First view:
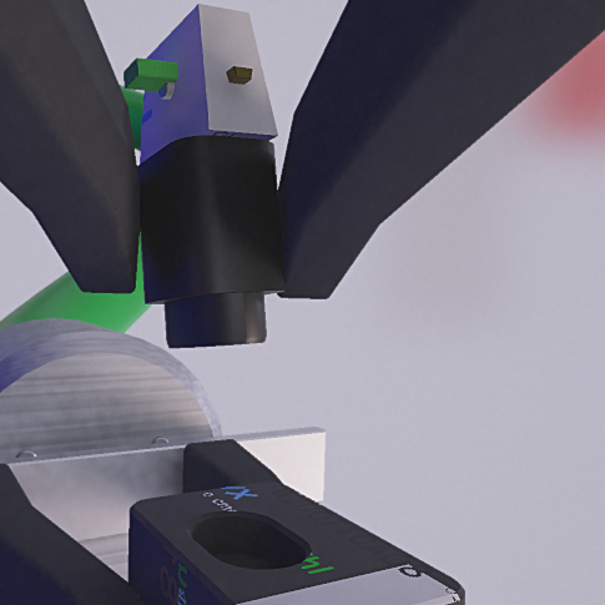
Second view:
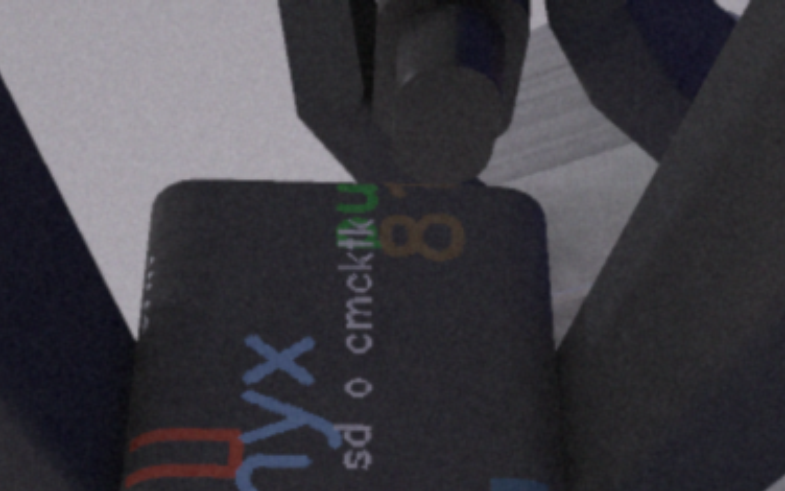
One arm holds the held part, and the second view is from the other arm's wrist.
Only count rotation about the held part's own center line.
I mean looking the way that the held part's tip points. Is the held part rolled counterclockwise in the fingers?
yes
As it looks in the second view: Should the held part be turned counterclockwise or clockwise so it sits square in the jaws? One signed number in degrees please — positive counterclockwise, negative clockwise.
25.5
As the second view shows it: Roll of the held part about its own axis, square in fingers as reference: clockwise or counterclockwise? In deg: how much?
25.5° clockwise
